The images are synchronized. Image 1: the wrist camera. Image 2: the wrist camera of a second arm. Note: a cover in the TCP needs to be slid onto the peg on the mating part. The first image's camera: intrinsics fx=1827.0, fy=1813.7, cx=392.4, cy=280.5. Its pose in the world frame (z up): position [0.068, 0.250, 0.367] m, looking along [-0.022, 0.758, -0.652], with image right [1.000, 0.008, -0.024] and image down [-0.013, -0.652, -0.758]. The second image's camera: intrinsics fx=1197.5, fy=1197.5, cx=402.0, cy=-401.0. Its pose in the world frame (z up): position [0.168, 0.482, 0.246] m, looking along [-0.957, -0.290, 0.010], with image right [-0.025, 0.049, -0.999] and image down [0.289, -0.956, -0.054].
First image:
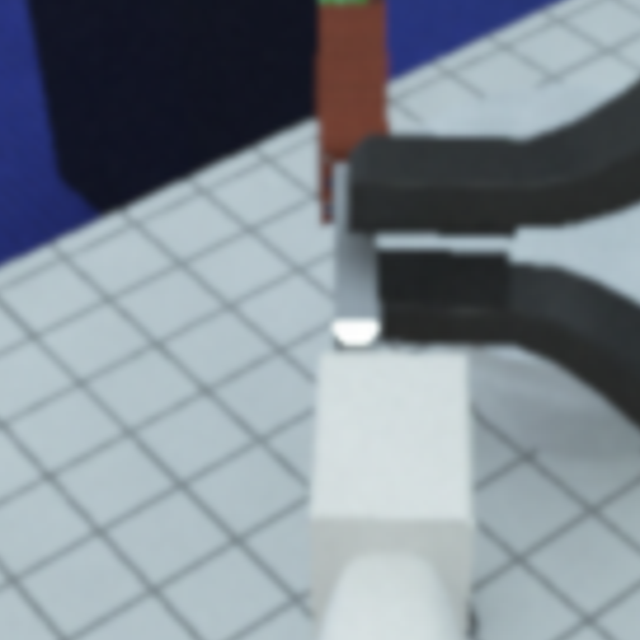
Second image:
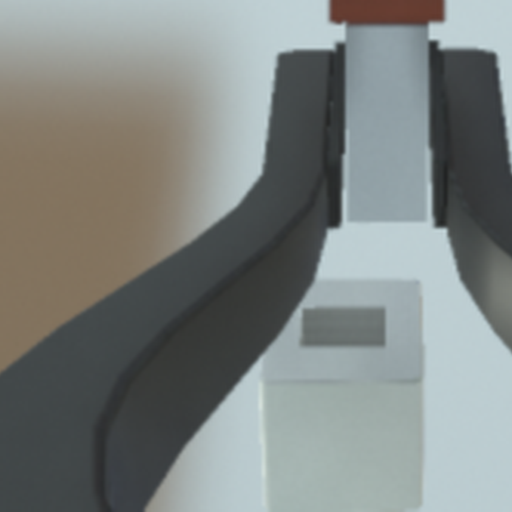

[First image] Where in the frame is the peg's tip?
(355, 363)
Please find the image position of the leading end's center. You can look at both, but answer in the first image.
(393, 418)
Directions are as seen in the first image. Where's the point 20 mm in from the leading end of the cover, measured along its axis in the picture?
(390, 597)
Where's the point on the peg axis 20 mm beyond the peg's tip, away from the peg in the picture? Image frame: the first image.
(357, 524)
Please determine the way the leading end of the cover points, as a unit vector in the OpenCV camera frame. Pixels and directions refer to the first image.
[0.01, -0.69, 0.73]
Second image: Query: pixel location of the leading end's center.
(343, 326)
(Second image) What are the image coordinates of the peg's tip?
(387, 215)
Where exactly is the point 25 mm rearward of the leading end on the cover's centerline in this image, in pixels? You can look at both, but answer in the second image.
(346, 492)
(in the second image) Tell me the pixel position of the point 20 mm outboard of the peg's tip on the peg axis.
(387, 359)
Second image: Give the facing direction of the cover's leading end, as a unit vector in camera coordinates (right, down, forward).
[0.00, -0.95, -0.30]
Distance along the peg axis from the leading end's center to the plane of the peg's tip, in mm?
11.7 mm
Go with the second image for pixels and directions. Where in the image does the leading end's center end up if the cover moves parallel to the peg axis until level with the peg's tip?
(342, 239)
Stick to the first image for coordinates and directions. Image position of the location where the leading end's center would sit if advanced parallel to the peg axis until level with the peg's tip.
(391, 328)
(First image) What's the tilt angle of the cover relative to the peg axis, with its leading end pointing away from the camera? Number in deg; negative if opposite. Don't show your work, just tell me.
0
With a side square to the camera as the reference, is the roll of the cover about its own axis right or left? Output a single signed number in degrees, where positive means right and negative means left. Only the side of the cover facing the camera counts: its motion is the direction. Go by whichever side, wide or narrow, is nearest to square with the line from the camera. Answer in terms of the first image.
0
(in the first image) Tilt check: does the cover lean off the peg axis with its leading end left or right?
Right
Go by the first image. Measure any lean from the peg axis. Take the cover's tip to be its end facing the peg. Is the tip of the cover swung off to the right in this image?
Yes.
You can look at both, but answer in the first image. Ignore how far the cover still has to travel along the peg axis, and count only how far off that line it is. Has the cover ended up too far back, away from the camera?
No
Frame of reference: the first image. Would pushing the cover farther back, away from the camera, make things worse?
No
